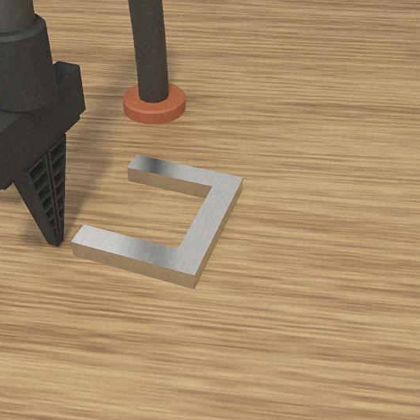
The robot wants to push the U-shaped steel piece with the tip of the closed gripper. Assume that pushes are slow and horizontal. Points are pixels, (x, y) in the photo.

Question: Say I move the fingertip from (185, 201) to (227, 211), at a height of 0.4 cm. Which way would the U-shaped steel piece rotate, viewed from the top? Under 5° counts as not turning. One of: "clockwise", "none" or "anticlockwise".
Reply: clockwise
